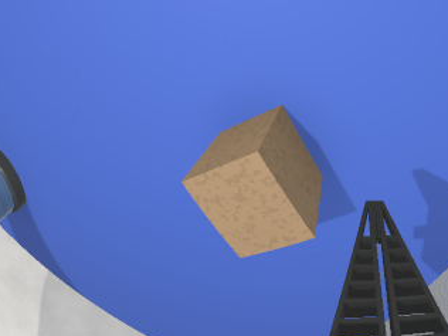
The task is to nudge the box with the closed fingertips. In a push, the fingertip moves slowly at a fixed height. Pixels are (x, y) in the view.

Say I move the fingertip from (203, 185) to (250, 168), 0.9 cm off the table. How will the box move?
It slides along with almost no turn.

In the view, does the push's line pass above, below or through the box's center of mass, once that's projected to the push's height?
Through it

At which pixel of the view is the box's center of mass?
(260, 180)

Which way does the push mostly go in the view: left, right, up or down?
right
